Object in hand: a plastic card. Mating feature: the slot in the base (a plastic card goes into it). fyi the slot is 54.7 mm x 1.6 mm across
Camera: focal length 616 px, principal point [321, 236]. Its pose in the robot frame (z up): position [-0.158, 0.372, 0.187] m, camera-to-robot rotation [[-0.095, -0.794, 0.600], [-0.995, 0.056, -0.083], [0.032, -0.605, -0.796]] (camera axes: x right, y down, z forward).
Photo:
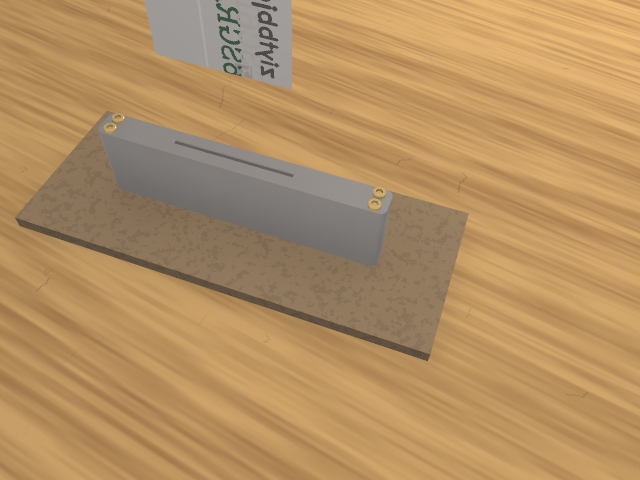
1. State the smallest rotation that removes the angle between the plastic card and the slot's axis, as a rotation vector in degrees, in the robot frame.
[0, 0, 0]
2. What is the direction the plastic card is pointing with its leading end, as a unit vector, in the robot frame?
[0.00, 0.00, -1.00]
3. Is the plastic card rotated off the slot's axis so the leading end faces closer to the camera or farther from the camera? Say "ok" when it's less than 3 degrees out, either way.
ok
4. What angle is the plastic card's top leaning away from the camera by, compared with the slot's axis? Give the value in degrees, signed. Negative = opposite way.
0
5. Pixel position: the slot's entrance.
[232, 157]
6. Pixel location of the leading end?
[222, 71]
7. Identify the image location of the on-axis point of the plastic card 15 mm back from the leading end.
[218, 35]
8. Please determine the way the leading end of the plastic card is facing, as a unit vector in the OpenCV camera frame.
[-0.03, 0.60, 0.80]
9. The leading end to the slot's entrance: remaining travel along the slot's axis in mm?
45 mm
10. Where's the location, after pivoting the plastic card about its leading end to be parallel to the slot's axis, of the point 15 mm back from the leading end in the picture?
[218, 35]
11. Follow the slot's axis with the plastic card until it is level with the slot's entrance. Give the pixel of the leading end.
[232, 158]
